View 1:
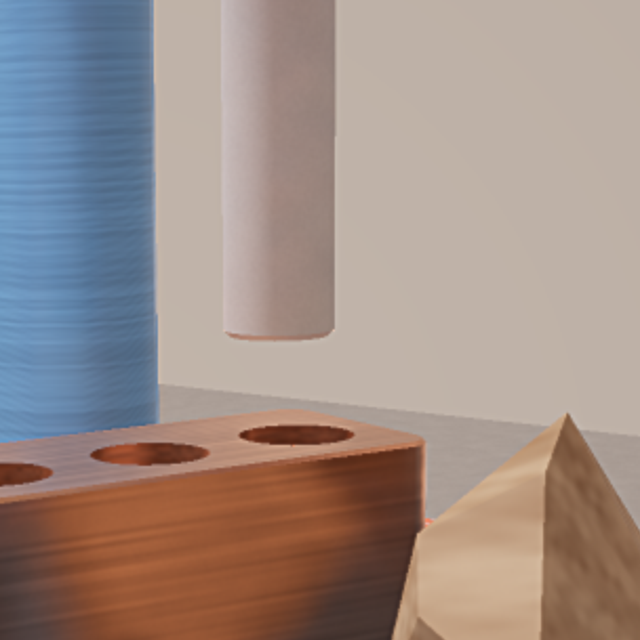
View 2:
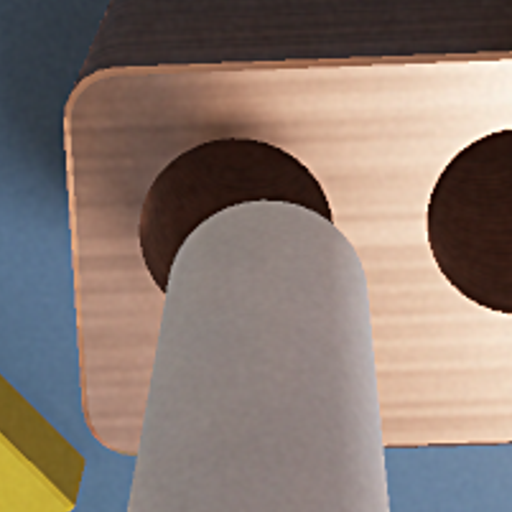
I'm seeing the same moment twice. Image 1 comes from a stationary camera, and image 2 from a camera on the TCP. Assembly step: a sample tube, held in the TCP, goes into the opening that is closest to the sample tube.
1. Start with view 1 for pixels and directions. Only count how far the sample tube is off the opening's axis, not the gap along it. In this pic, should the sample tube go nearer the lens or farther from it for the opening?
Farther
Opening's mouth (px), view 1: (296, 434)
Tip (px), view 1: (279, 334)
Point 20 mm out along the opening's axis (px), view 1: (296, 311)
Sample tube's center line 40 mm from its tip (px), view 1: (278, 79)
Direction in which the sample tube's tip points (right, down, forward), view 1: [0.03, 0.98, 0.21]
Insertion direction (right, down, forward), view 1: [0.03, 0.98, 0.21]
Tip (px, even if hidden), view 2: (267, 293)
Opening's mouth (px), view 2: (236, 232)
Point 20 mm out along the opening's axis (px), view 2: (229, 307)
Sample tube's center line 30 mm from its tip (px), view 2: (261, 437)
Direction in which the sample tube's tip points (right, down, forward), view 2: [0.04, -0.17, 0.99]
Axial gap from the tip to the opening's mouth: 0.017 m
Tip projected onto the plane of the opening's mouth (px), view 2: (270, 232)
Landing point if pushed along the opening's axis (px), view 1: (279, 436)
